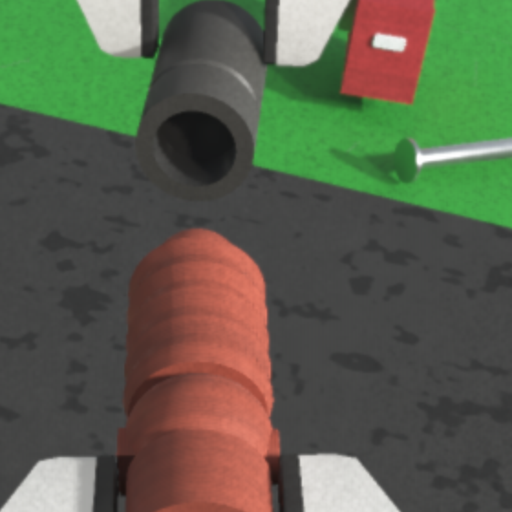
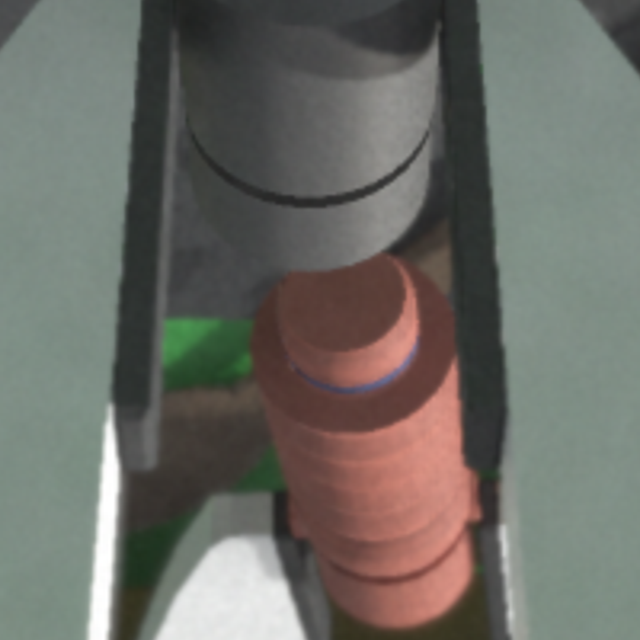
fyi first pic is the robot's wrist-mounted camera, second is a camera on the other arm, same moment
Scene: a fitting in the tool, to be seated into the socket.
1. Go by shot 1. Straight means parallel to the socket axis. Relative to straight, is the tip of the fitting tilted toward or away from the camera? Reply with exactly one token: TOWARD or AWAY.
AWAY
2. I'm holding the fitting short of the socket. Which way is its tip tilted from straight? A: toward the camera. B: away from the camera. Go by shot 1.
B
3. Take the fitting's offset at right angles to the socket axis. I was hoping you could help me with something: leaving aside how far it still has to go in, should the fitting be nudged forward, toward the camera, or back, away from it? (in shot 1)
forward
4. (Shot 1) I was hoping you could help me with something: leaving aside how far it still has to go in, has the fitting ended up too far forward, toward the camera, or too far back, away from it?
back
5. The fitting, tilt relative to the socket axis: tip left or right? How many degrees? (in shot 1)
Left, 6°
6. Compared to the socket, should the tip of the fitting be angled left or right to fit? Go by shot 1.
Right.
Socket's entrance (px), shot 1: (194, 149)
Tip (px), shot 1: (196, 261)
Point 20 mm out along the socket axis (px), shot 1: (177, 232)
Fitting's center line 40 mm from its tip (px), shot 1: (198, 481)
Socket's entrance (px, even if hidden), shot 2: (309, 167)
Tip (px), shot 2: (343, 296)
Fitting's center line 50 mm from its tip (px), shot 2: (395, 549)
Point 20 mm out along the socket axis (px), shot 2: (309, 306)
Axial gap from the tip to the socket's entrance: 23 mm
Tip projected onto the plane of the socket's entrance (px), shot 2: (347, 138)
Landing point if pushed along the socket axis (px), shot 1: (214, 165)
